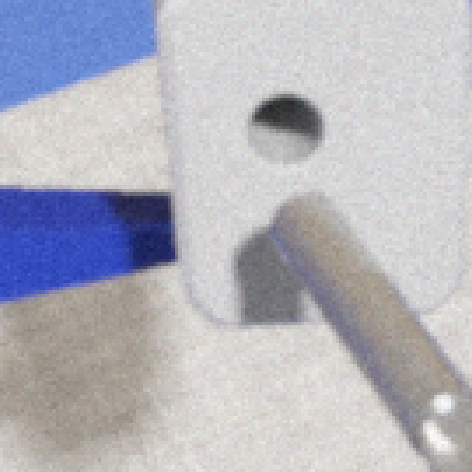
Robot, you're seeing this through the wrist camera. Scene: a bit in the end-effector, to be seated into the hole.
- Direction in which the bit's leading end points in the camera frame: [-0.45, -0.64, 0.63]
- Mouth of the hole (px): x=286, y=132
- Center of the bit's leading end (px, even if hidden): x=301, y=220
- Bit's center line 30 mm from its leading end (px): x=419, y=386
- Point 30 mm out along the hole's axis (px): x=318, y=252
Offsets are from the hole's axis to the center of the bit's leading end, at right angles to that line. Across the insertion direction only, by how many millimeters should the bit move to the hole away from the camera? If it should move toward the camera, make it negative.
-4.5 mm
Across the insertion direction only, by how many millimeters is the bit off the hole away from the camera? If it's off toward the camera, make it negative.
+4.5 mm
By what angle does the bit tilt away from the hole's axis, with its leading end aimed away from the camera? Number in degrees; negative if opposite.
-11
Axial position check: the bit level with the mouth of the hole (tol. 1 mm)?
No
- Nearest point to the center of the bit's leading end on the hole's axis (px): x=299, y=180
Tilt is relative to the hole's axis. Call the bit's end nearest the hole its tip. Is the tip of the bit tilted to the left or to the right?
The tip is tilted to the left.
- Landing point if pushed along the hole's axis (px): x=288, y=171
